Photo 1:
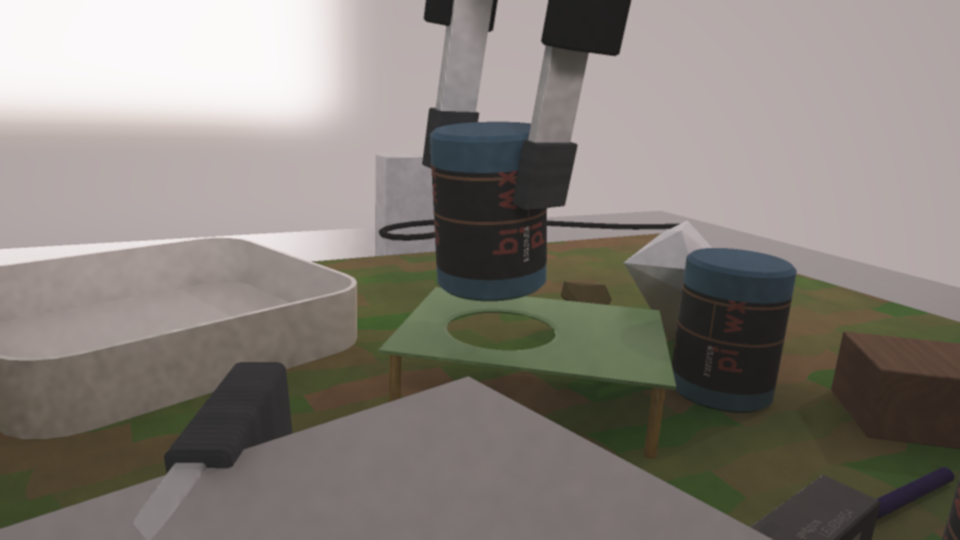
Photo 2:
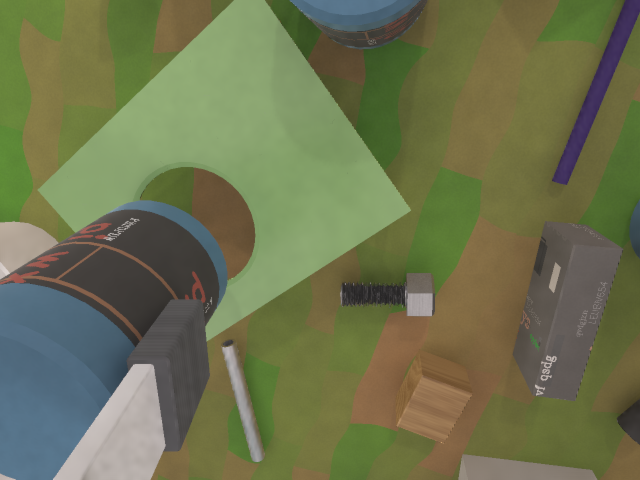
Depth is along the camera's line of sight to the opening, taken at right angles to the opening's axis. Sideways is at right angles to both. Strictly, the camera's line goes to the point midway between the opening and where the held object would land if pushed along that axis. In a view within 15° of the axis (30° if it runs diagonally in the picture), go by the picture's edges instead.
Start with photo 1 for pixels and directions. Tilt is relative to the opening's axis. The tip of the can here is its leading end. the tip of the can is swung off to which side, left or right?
right

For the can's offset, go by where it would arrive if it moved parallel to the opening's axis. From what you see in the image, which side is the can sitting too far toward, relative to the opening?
The left

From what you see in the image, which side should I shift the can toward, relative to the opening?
The right

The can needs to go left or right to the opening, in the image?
Right

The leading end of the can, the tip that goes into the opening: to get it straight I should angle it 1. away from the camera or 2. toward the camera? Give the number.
2

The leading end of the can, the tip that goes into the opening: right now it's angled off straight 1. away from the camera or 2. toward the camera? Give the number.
1

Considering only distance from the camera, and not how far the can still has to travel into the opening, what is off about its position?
It is too close to the camera

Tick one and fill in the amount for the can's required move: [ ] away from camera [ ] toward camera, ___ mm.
Away from camera, 2.3 mm

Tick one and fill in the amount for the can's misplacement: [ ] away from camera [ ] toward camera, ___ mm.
Toward camera, 2.3 mm
